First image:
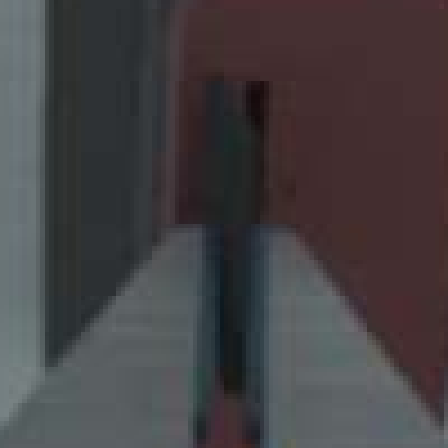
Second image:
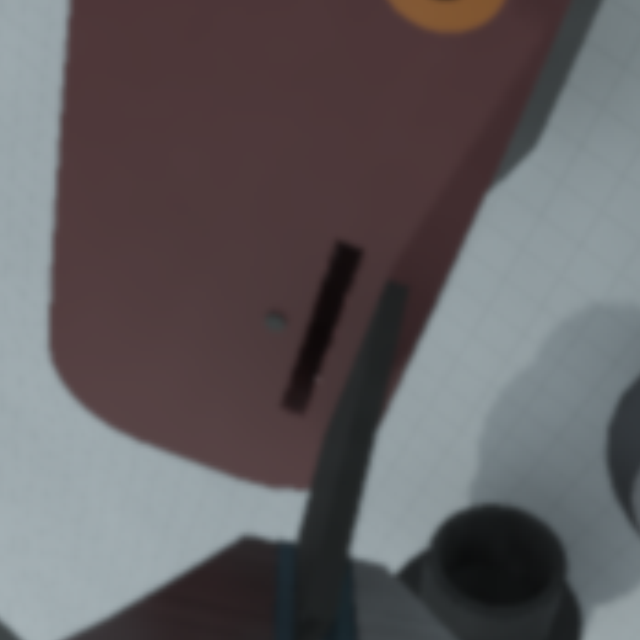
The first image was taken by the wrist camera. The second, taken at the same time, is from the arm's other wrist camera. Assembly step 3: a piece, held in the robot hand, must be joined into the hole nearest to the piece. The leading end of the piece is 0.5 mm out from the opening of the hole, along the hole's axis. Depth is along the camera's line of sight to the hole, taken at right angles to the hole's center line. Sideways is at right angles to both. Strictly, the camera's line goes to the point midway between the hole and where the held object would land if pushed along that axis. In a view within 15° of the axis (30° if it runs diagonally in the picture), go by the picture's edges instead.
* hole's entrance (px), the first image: [252, 186]
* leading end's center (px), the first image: [211, 176]
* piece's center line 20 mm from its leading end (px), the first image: [227, 231]
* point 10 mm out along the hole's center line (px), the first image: [267, 212]
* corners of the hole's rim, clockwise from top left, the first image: [247, 81], [268, 81], [256, 287], [235, 287]
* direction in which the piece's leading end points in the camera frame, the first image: [-0.09, -0.30, 0.95]
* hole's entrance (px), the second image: [319, 336]
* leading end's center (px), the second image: [363, 366]
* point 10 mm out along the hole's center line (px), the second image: [288, 419]
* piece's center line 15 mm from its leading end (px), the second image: [330, 500]
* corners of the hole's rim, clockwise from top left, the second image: [336, 240], [364, 250], [304, 416], [281, 407]
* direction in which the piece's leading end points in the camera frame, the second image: [0.23, -0.70, 0.68]
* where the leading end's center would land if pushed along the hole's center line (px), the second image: [364, 362]
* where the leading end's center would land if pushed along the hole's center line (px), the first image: [210, 175]

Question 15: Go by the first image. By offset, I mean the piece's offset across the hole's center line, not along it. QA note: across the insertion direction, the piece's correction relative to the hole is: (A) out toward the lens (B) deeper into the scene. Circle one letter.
B

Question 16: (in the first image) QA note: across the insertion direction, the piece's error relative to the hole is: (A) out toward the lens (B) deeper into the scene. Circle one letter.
A

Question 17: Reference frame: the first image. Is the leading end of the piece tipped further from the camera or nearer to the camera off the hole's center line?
further

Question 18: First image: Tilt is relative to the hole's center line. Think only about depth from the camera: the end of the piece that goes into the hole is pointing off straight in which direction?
Away from the camera

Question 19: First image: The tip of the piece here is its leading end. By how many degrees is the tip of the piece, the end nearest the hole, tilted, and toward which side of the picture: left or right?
3° to the right

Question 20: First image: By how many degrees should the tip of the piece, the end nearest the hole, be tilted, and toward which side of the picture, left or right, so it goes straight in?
3° to the left

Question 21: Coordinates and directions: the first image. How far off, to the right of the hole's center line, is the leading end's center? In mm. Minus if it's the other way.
-3.5

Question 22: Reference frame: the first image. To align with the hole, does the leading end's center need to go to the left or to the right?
right
